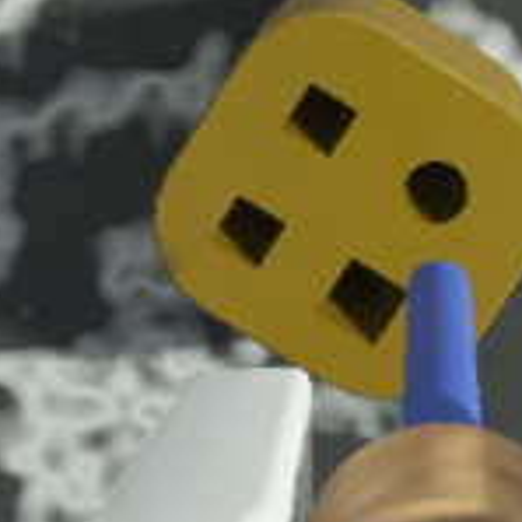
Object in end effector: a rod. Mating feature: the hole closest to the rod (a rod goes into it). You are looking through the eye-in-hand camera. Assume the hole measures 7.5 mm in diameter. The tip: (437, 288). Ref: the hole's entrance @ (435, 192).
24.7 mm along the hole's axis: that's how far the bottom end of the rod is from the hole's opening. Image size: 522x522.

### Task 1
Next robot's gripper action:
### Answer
Shift the rod 3 mm toward the viewer. Then push it straight in.
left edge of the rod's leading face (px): (412, 288)
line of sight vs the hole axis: 15 degrees
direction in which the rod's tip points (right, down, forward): [-0.01, -0.18, 0.98]
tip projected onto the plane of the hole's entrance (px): (436, 220)
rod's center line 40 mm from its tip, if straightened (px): (441, 463)
